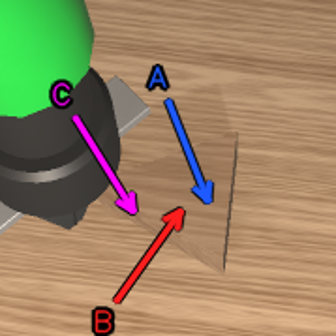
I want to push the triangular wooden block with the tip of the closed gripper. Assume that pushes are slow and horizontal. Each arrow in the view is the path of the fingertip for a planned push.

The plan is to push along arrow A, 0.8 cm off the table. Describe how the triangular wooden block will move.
It slides, and turns clockwise by about 20° (seen from above).
